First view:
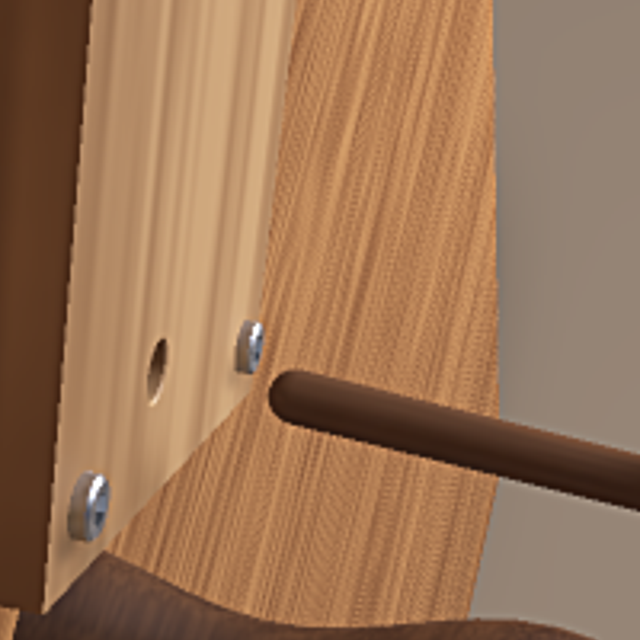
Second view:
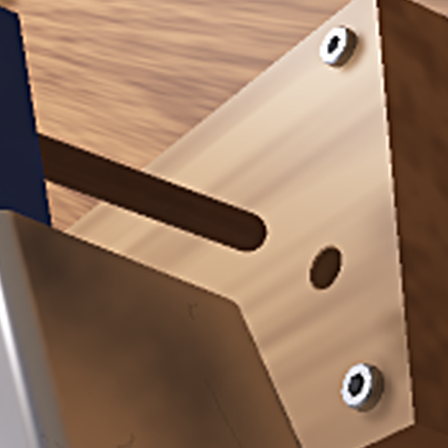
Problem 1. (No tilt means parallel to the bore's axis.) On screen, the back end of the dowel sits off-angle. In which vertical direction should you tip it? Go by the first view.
Up
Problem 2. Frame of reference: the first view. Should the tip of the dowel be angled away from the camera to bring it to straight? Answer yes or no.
no
